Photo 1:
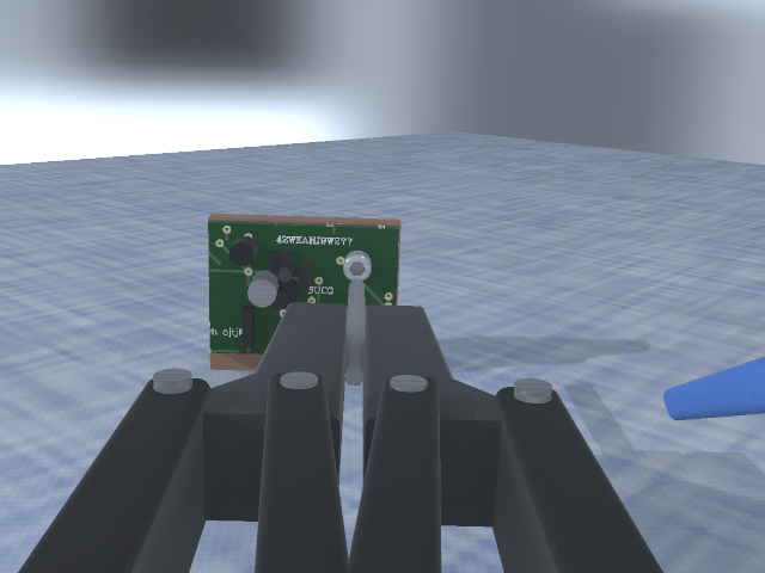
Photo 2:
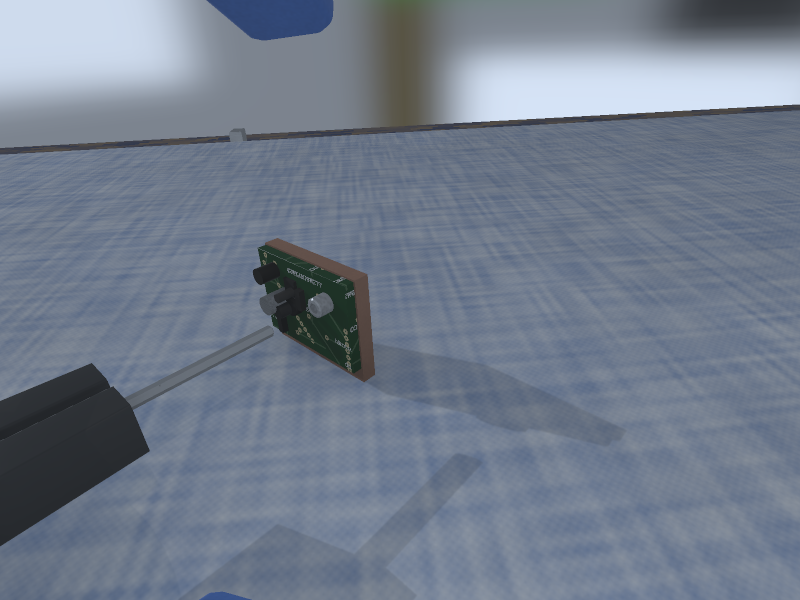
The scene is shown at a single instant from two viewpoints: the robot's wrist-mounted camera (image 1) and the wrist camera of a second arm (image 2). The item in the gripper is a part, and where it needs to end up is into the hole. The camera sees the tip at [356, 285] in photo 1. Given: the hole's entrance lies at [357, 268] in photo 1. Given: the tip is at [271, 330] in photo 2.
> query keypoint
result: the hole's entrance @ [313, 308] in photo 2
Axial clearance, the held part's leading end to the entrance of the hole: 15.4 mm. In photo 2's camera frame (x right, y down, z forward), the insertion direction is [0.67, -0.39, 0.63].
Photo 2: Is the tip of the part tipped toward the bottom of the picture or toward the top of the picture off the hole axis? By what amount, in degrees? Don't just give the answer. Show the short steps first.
Tip at [271, 330]
30 mm back along its center line: [168, 383]
If it were straight, that would be at [168, 383]
The difference has a component of 0.1 px toward the bottom of the picture
At about 4.1 px/mm, that's 0.1 / 4.1 = 0.0 mm
Its back end leans asin(0.0 / 30) = 0° that way
=> 0 deg
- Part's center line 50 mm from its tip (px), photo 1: [354, 364]
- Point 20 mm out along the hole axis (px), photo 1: [356, 291]
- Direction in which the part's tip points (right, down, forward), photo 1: [-0.02, -0.26, 0.97]
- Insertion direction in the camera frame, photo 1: [-0.02, -0.26, 0.97]
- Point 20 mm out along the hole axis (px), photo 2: [257, 337]
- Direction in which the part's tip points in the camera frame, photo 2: [0.67, -0.39, 0.63]
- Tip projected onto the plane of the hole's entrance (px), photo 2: [313, 308]
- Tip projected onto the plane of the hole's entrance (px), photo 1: [357, 268]
